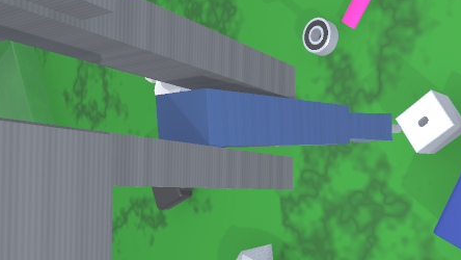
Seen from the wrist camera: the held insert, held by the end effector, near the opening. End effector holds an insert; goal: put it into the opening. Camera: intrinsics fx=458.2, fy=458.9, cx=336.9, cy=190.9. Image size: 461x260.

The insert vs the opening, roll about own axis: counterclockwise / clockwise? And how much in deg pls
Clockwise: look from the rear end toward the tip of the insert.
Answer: 33° clockwise
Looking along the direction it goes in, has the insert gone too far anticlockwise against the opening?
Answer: No
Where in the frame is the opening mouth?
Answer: [423, 121]
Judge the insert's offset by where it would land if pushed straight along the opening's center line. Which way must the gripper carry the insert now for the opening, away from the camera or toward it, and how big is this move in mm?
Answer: Away from the camera, 3.2 mm.
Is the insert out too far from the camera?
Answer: No
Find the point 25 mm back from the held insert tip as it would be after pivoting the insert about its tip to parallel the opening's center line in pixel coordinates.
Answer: [356, 122]
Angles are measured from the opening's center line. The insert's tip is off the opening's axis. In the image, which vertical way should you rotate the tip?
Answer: Down
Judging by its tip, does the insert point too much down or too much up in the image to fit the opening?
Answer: up
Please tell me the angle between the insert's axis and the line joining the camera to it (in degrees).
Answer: 24
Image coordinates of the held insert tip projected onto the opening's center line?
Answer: [389, 114]
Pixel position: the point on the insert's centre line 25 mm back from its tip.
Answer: [359, 127]
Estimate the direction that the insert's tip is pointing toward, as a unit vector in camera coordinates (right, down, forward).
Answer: [0.52, -0.10, 0.85]
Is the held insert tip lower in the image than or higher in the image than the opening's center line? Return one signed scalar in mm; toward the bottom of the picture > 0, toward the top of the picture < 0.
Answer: 4.2
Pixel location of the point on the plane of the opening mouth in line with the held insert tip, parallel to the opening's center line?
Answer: [428, 134]
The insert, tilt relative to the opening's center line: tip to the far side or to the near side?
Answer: Far side
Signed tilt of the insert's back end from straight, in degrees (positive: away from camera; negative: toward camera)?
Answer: -3°
